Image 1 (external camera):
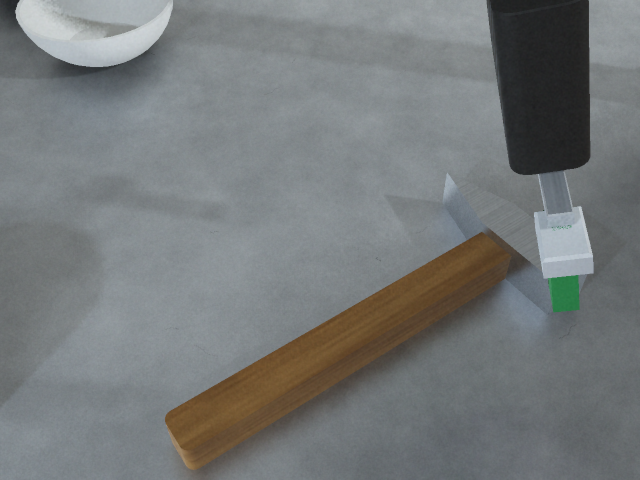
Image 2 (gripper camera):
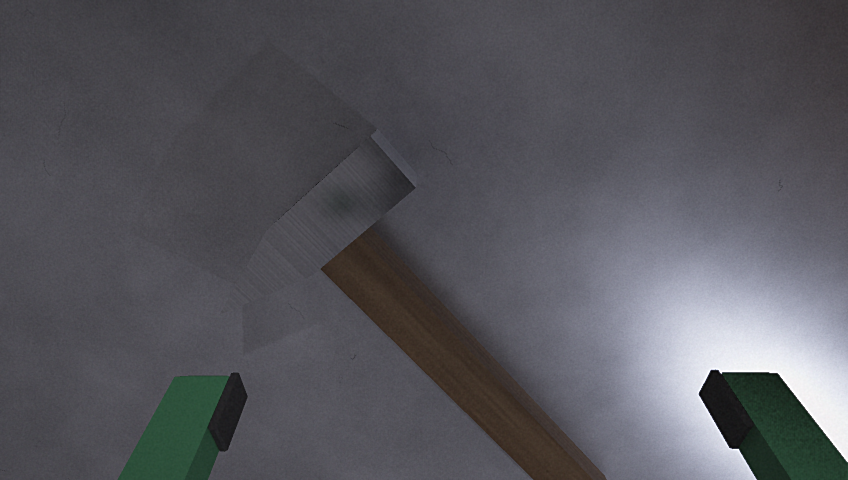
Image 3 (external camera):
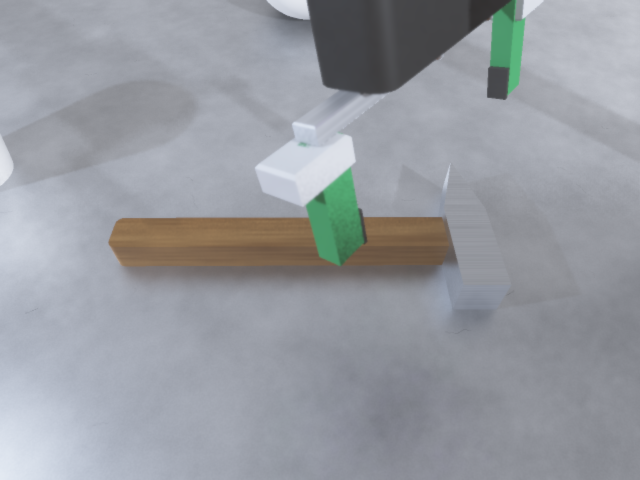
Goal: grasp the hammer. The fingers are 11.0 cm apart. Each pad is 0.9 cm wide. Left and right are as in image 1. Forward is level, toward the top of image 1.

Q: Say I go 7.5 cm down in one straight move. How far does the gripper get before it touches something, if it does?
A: All the way
